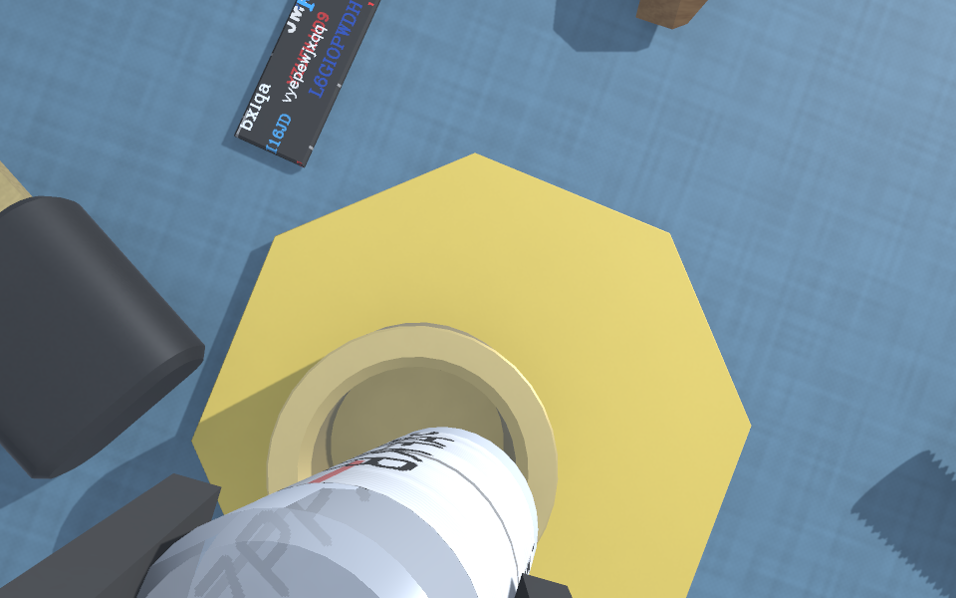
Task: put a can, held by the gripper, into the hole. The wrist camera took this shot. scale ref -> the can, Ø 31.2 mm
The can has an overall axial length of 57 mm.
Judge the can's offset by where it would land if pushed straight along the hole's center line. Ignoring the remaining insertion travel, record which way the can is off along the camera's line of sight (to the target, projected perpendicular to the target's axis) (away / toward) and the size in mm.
Away, 5.5 mm
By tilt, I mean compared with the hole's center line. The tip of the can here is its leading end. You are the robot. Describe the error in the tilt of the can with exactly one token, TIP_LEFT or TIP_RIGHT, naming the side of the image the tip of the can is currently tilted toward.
TIP_RIGHT
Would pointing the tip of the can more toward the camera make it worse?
No
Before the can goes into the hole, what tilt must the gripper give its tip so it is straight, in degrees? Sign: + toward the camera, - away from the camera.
+4°
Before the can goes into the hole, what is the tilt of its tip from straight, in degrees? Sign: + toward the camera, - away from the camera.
-4°
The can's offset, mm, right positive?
5.9 mm
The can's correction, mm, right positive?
-5.9 mm
